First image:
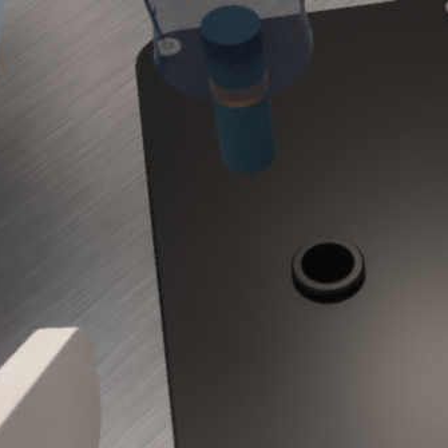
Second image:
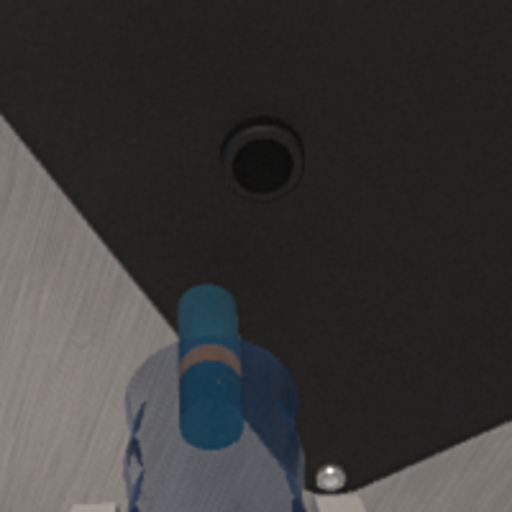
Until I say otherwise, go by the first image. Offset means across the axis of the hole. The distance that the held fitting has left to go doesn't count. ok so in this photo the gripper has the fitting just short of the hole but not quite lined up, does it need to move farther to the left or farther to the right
farther to the right

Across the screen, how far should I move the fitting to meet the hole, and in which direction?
8 mm to the right
